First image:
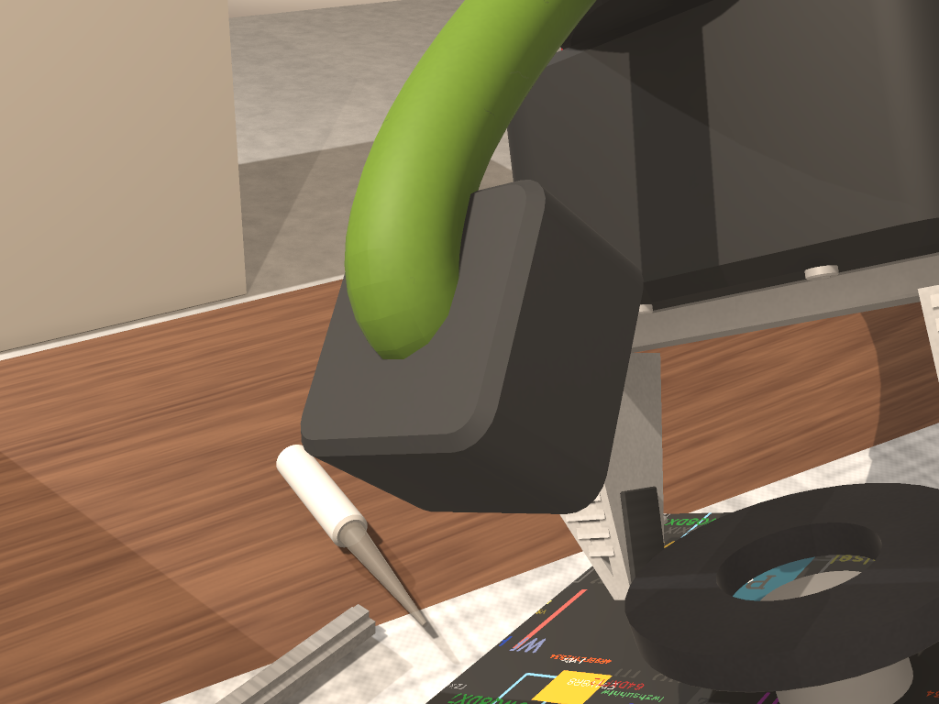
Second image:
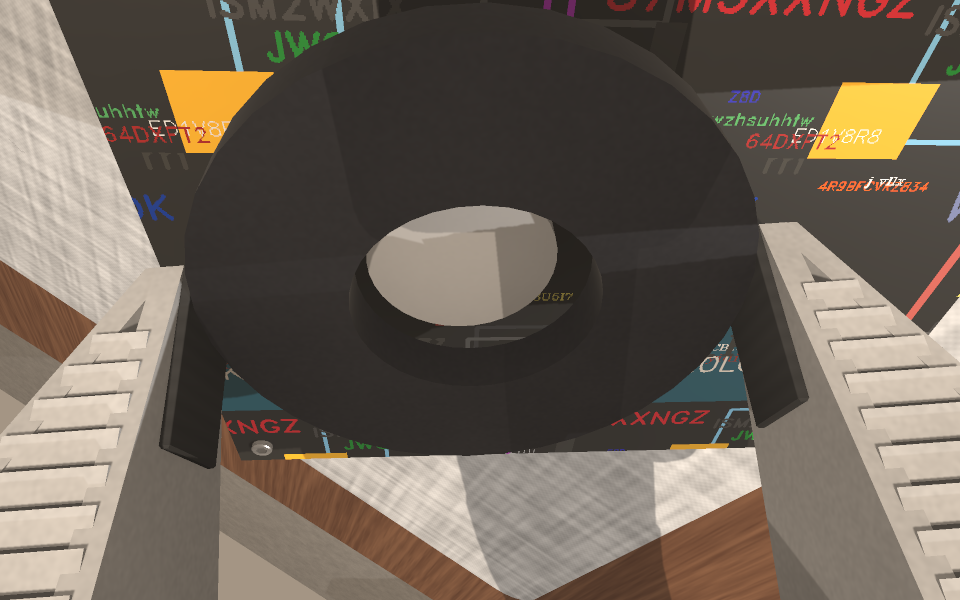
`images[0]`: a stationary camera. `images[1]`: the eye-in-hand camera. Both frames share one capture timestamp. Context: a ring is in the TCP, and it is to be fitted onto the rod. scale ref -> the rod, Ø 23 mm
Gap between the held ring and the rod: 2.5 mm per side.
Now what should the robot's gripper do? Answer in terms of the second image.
It's lined up and straight, so slide it straight on.
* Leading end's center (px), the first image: [807, 593]
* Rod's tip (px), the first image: [818, 603]
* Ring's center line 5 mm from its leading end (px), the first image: [799, 567]
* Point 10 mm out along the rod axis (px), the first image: [802, 550]
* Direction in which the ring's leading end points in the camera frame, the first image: [0.33, 0.93, 0.16]
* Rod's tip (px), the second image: [462, 261]
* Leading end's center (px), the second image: [474, 270]
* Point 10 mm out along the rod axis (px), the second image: [465, 321]
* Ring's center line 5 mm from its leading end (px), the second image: [476, 299]
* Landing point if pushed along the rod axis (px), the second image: [473, 258]
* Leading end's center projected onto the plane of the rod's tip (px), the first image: [810, 603]
